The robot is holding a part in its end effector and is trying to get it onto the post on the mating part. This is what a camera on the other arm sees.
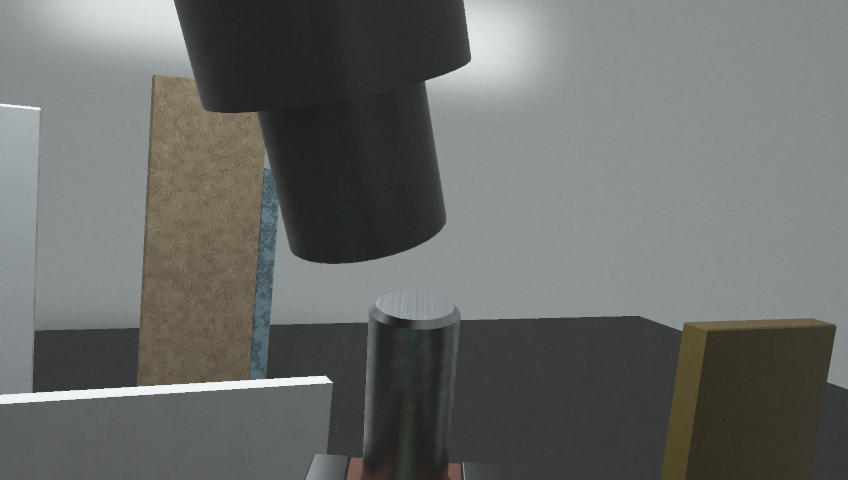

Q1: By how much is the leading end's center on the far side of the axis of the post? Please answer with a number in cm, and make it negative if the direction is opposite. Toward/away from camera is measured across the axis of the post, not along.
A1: -0.4

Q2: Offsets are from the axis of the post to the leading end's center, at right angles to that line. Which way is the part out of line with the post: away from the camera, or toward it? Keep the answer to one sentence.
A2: It is out of line toward the camera.

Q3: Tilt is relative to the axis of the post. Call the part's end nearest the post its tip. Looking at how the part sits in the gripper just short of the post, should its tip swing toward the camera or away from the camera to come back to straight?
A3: Its tip should swing 4° toward the camera.

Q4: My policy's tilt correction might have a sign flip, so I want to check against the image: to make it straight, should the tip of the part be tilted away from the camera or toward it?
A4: The tip should be tilted toward the camera.

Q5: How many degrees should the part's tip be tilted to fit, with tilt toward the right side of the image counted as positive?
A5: -13°

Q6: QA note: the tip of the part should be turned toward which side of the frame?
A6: Left

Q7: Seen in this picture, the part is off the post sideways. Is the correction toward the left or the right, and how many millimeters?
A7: Toward the right, 7 mm

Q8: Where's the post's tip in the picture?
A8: [415, 304]

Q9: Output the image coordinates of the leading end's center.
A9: [368, 232]

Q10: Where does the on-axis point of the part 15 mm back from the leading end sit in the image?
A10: [345, 115]

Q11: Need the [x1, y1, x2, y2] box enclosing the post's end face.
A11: [376, 290, 454, 320]

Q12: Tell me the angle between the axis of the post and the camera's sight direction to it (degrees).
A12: 68

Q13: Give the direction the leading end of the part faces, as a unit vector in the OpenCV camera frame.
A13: [0.16, 0.92, 0.35]

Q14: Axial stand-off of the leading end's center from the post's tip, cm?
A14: 1.1 cm

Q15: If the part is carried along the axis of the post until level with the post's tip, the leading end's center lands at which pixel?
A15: [365, 314]

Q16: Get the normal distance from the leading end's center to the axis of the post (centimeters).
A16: 0.8
